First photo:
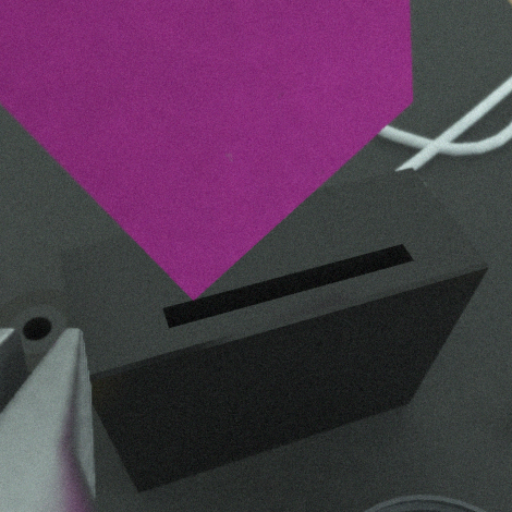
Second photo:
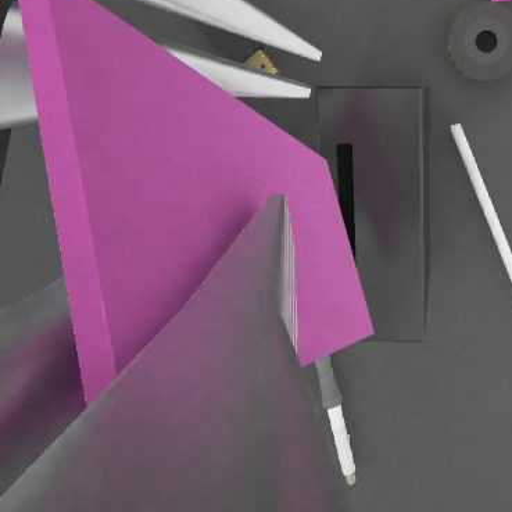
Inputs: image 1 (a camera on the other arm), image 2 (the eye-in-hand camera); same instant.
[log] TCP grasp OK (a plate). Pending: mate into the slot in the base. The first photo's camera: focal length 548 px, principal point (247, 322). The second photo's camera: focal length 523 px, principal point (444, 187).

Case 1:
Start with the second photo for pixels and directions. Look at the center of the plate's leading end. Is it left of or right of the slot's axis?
Right
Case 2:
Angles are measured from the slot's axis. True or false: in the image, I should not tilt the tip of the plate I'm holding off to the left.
False
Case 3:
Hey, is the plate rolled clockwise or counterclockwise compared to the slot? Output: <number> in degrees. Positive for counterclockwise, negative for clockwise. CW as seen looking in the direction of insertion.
+18.5
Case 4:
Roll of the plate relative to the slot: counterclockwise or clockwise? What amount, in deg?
Counterclockwise, 18.5°
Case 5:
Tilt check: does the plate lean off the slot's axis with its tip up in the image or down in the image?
Down
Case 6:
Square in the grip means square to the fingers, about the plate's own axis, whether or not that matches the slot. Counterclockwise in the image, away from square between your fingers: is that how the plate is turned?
Yes
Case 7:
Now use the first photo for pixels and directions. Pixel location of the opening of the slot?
(292, 283)
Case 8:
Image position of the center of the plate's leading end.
(297, 195)
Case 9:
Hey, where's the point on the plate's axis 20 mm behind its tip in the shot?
(268, 118)
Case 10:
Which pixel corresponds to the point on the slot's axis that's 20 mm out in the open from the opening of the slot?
(301, 213)
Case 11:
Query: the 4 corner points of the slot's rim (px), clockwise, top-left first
(162, 308), (402, 243), (414, 260), (168, 328)
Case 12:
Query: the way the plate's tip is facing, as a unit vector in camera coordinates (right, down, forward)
[0.29, 0.35, 0.89]
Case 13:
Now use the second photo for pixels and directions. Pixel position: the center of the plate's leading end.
(344, 245)
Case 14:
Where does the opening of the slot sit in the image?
(347, 225)
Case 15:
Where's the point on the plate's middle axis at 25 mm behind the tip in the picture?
(314, 239)
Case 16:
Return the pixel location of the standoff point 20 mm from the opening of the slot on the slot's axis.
(334, 243)
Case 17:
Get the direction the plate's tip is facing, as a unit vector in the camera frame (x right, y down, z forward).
[0.10, 0.17, 0.98]
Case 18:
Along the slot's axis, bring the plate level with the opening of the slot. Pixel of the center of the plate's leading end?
(356, 226)
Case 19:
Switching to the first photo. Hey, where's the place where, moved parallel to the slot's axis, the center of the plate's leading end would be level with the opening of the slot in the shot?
(288, 272)
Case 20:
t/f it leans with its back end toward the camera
true
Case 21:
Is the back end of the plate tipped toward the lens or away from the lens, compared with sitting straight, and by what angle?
Toward the lens, 14.7°
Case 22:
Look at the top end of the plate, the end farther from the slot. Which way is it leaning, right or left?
Left
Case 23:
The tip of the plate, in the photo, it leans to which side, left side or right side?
right
